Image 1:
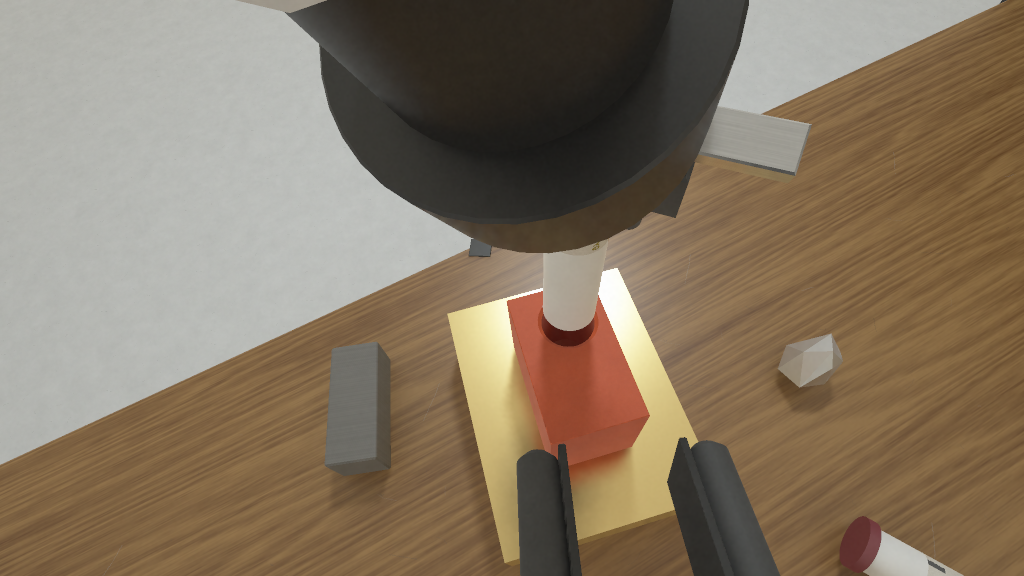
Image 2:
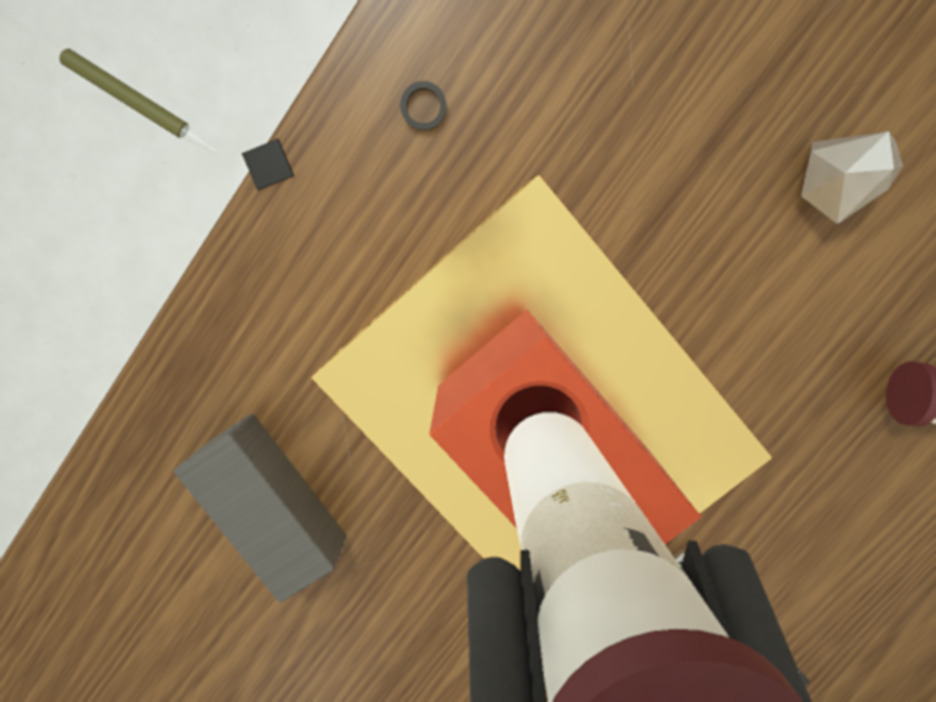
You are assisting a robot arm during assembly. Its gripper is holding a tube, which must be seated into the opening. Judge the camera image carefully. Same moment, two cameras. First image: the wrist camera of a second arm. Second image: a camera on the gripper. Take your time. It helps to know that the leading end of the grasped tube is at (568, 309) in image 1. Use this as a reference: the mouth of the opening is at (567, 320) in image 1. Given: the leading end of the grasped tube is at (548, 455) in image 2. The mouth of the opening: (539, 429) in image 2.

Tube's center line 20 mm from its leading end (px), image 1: (570, 287)
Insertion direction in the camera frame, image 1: [0.07, 0.51, 0.85]
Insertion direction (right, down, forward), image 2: [0.00, -0.20, 0.98]
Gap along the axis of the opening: 17.9 mm
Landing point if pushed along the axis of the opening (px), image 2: (541, 435)
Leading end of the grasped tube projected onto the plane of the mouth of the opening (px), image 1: (567, 324)
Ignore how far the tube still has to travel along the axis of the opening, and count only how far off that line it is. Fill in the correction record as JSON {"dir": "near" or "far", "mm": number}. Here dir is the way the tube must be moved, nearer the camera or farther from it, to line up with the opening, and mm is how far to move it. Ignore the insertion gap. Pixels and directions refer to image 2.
{"dir": "near", "mm": 2.4}
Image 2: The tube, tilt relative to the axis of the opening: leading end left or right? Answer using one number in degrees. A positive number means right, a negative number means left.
-1.2
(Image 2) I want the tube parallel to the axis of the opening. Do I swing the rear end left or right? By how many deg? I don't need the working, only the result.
1.2 degrees left
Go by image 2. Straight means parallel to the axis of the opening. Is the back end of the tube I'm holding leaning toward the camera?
Yes.
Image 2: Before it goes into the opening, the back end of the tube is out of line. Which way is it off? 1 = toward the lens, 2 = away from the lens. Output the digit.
1
